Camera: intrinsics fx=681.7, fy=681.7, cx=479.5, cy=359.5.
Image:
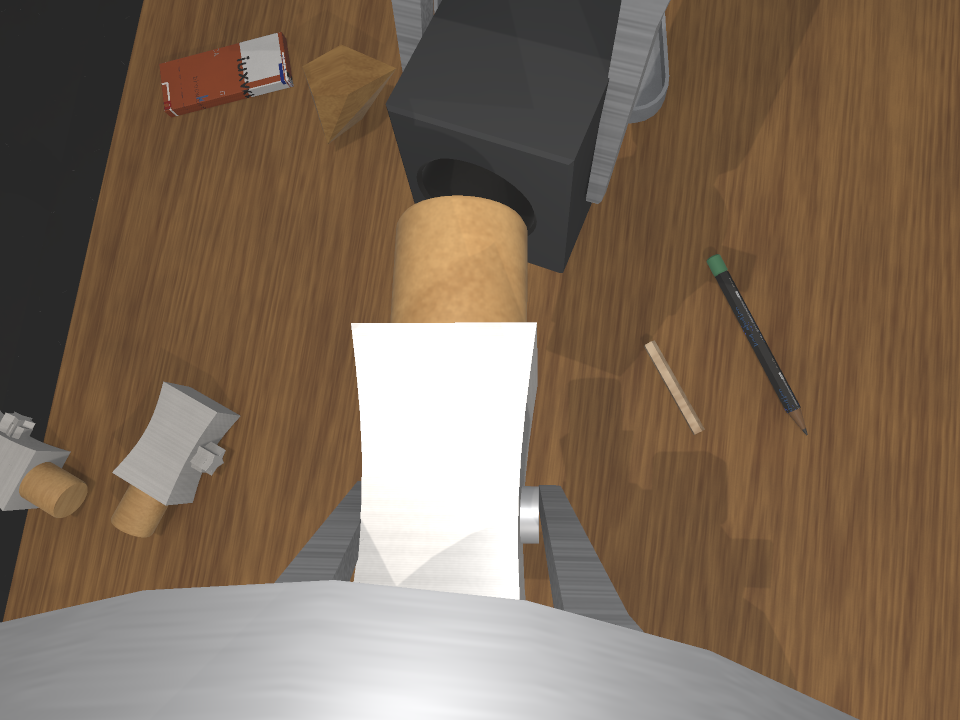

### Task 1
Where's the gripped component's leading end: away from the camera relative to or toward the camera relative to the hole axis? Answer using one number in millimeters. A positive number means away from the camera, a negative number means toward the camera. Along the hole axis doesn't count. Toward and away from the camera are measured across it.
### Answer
-23.6

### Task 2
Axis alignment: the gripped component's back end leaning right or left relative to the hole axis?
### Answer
right

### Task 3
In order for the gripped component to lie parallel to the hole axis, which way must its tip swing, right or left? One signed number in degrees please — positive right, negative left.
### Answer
+21

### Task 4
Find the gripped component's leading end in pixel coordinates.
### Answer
[462, 226]

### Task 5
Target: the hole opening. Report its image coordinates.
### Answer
[476, 202]

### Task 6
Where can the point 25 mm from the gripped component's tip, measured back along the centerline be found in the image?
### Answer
[458, 337]

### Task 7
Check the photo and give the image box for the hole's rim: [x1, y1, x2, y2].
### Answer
[420, 161, 532, 237]

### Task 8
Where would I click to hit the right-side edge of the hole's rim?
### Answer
[530, 229]

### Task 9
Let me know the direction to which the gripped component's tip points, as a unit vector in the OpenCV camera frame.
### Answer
[0.02, -0.96, 0.27]

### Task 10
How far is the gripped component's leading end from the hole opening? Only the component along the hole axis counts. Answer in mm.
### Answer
19.4 mm

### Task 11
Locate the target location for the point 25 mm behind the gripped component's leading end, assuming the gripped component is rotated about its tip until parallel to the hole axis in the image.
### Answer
[414, 327]

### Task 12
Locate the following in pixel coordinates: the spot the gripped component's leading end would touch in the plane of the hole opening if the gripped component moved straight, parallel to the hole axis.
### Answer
[496, 155]
